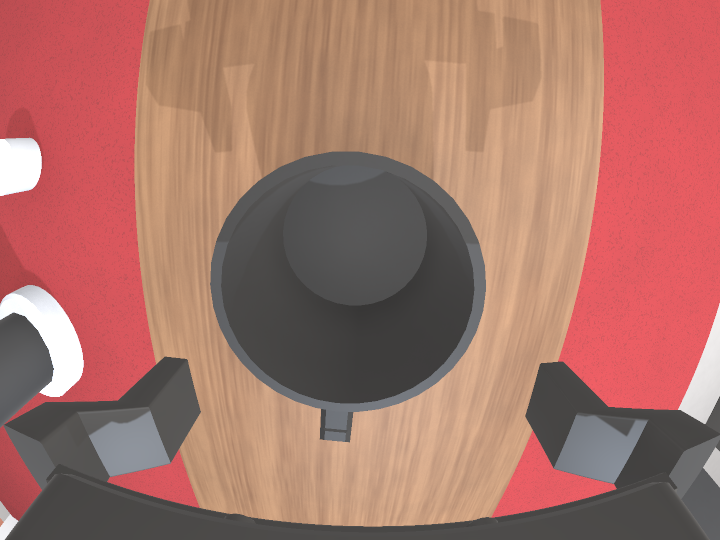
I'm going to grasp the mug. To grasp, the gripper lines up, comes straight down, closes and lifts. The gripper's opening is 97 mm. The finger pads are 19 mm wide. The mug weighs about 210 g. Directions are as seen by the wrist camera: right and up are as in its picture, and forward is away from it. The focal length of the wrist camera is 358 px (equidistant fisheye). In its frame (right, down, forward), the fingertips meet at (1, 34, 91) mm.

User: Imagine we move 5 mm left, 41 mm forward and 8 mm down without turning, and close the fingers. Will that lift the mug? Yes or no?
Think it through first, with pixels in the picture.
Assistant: Open fingertips: (228, 375) and (472, 380)
Their height above the table: 62 mm
Way in: clear.
The fingers overlap it by 23 mm from their tips.
Width at the pads: 12 mm
Once gripped, the pads press on it head-on.
Weight: about 210 g
Center of mass: (350, 268), 33 mm horizontally from the middle of where it's gripped
The pads can hold that.
Answer: Yes
